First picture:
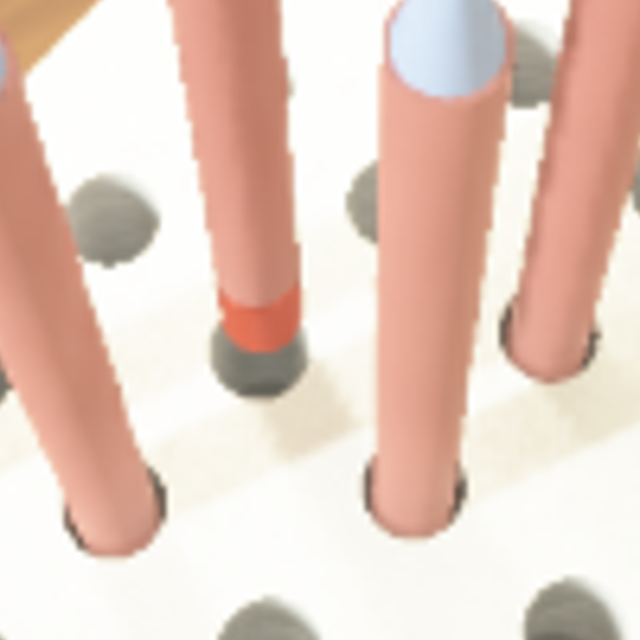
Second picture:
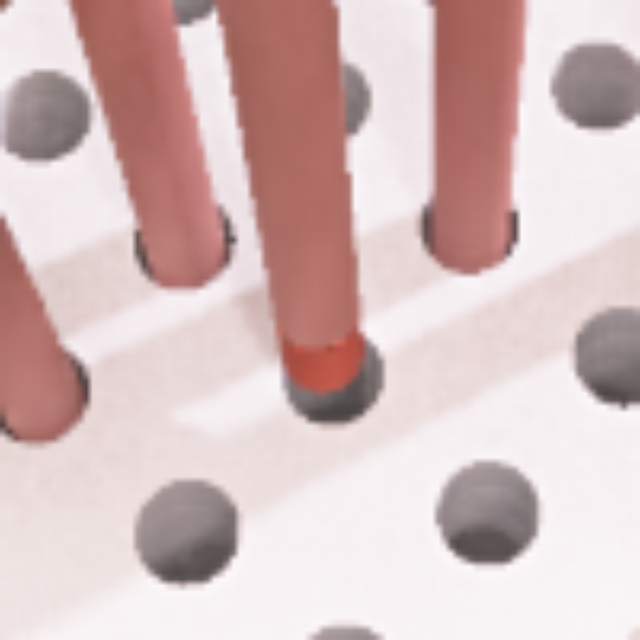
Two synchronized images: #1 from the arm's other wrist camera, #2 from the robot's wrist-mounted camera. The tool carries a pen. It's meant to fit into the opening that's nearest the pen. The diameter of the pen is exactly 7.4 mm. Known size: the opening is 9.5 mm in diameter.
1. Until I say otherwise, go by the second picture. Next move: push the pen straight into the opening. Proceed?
Yes. It's lined up and straight, so guide it straight in.
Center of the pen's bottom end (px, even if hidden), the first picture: [262, 314]
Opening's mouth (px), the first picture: [259, 349]
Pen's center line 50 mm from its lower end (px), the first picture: [238, 111]
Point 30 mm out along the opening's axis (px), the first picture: [246, 247]
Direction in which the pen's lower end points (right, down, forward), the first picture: [-0.03, 0.46, 0.89]
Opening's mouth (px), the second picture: [332, 374]
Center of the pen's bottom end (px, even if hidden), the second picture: [322, 353]
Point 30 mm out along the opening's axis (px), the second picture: [320, 275]
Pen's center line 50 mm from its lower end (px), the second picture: [297, 159]
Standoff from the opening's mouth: 9 mm
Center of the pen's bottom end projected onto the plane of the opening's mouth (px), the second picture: [326, 381]
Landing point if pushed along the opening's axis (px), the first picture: [265, 343]
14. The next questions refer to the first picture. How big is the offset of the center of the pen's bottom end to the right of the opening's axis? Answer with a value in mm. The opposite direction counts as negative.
1
